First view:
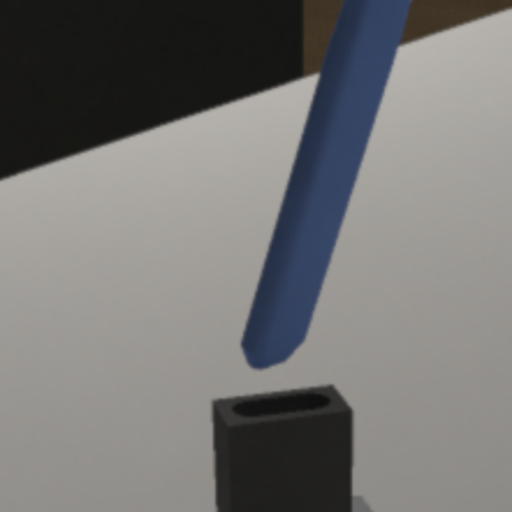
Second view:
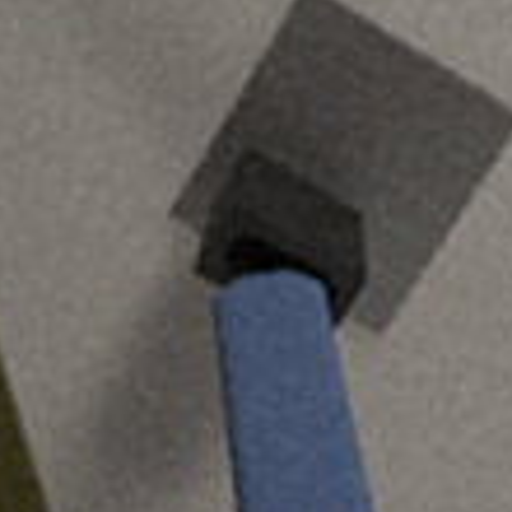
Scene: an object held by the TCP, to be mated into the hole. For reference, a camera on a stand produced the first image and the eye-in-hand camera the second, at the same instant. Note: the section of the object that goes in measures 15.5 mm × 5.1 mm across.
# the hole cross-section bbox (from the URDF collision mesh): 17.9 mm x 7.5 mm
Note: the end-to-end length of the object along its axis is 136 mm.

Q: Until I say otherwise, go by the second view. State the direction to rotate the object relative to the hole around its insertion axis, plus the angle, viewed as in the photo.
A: clockwise, 37°
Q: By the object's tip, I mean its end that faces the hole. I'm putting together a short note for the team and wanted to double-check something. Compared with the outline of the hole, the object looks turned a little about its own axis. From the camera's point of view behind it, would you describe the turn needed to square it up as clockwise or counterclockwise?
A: Clockwise
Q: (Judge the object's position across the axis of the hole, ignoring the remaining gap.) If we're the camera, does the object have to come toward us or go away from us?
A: away from us
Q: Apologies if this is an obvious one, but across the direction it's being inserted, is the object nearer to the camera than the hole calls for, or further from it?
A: nearer
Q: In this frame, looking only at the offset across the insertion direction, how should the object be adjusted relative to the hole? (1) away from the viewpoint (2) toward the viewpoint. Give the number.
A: 1
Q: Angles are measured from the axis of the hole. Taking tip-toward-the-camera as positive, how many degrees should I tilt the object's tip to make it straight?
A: -15 degrees
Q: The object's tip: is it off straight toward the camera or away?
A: Toward, by 15°.
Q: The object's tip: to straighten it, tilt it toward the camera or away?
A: Away, by 15°.
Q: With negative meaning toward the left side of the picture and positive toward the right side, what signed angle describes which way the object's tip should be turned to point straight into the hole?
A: +9°
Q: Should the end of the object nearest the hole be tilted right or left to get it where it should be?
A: right
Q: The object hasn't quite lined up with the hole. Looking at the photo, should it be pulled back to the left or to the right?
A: It should be pulled back to the right.
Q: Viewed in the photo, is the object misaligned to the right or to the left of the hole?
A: Left
